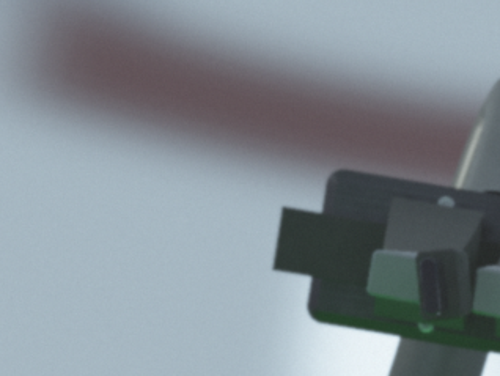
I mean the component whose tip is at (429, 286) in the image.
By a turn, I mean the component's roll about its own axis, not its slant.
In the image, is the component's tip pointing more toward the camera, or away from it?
Toward
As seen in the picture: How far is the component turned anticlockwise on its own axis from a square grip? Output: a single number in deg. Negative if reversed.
15
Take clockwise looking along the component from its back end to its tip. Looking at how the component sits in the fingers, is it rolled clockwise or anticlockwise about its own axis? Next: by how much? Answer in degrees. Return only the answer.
15° clockwise
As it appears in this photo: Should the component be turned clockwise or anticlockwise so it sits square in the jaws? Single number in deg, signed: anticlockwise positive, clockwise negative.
-15
